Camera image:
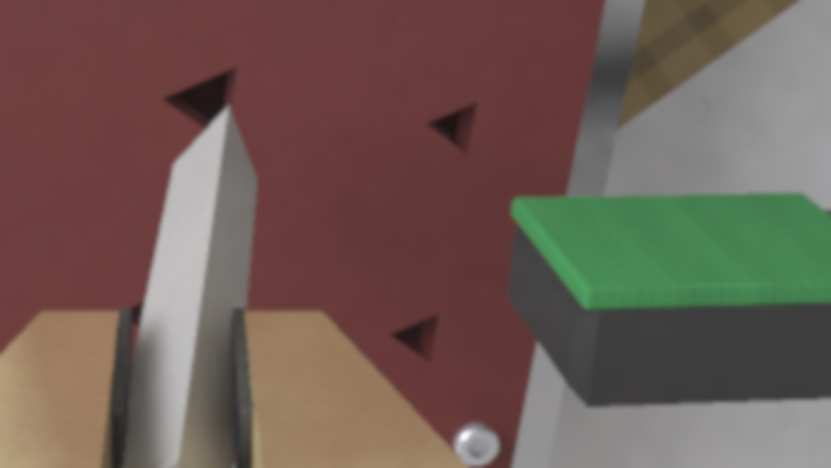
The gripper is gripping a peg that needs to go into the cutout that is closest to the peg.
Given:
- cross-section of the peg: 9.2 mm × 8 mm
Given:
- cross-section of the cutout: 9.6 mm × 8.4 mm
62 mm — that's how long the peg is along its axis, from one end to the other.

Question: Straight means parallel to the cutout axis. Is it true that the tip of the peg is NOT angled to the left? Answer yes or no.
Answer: yes
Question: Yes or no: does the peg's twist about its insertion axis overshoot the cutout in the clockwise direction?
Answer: No
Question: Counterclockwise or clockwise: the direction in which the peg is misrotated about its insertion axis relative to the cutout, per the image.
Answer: counterclockwise
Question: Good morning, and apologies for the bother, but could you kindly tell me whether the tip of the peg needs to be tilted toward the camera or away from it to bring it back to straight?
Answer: Away
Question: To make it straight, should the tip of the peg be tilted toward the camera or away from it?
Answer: The tip should be tilted 3° away from the camera.
